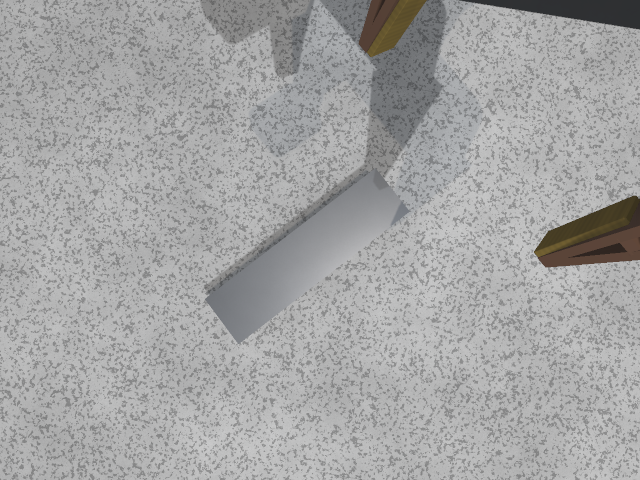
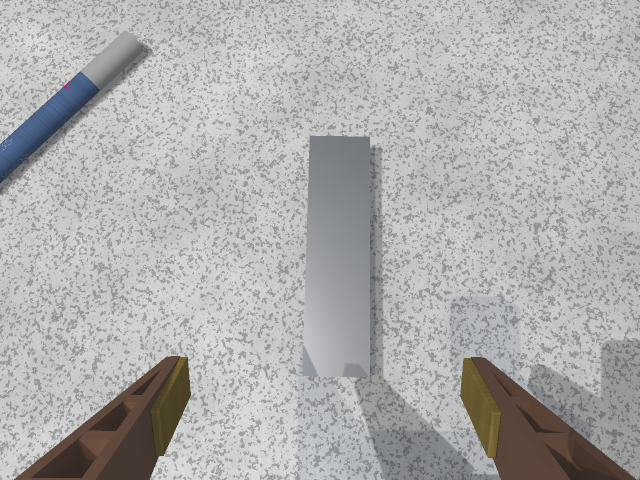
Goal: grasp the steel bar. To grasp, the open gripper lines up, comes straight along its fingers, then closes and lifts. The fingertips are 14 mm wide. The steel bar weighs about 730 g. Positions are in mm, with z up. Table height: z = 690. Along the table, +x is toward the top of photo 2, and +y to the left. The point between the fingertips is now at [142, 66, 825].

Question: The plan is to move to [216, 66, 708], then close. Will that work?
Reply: Yes

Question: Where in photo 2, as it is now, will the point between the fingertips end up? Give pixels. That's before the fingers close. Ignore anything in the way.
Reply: [326, 236]
